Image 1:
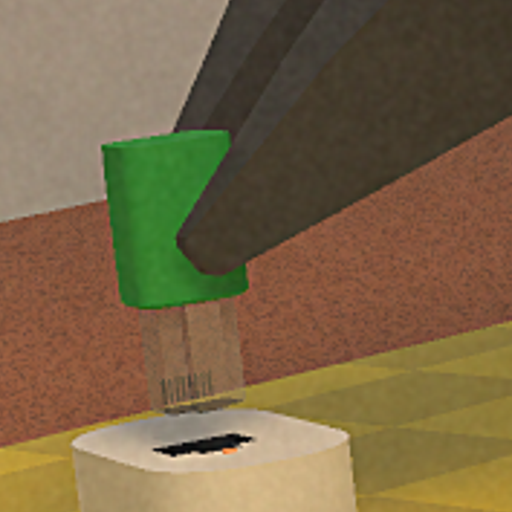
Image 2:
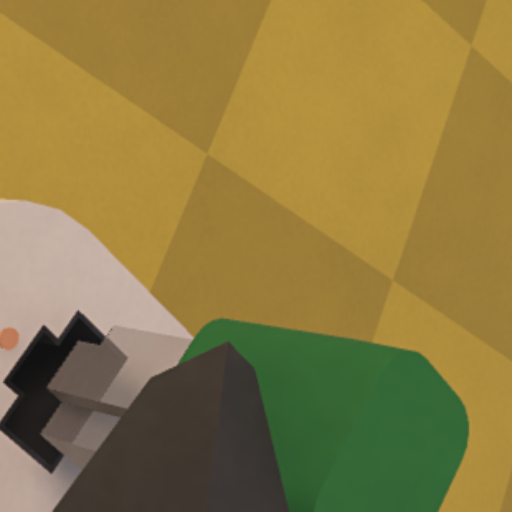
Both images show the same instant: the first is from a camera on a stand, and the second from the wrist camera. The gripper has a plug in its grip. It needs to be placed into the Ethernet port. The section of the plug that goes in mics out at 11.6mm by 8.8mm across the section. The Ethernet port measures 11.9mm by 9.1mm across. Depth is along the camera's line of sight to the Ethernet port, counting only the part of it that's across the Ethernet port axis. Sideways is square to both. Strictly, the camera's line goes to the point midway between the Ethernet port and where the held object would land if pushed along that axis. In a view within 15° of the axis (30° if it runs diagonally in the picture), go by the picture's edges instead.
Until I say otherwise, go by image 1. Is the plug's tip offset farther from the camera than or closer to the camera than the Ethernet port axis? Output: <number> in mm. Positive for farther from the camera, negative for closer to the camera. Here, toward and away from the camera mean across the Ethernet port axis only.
0.0
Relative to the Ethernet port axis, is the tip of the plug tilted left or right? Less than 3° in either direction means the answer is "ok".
ok
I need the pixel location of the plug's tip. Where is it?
[198, 406]
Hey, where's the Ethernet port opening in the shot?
[204, 444]
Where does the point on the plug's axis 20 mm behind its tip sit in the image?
[180, 262]
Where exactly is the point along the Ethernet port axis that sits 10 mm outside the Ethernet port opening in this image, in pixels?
[195, 373]
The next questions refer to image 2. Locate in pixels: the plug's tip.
[98, 398]
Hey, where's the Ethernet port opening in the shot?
[64, 390]
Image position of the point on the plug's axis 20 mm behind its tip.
[241, 434]
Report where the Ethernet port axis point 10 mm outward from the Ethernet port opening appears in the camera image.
[127, 406]
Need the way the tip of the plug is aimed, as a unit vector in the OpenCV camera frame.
[-0.71, 0.05, 0.70]
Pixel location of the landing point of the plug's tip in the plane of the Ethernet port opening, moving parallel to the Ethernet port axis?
[65, 390]
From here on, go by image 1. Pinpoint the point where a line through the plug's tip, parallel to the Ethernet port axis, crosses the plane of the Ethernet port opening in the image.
[203, 445]
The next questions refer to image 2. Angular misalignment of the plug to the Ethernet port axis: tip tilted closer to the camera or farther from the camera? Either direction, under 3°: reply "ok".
ok
